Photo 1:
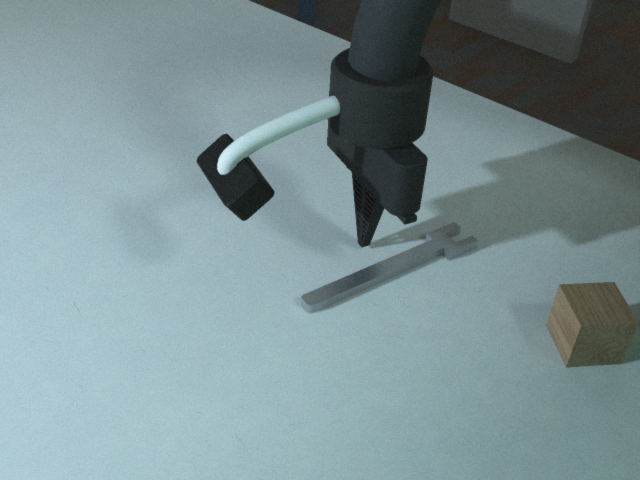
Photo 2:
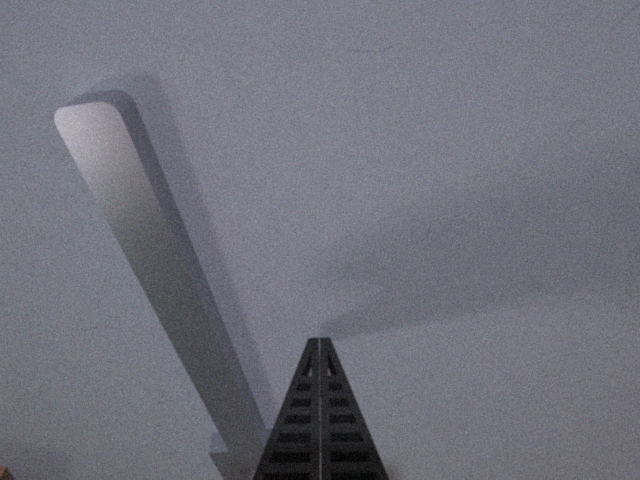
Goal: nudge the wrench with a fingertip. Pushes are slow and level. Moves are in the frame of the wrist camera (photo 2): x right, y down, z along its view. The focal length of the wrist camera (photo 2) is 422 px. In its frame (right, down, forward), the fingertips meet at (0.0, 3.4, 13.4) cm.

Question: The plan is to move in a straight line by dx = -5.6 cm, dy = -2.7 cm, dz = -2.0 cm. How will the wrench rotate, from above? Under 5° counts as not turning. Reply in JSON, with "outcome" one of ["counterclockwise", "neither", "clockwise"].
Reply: {"outcome": "counterclockwise"}
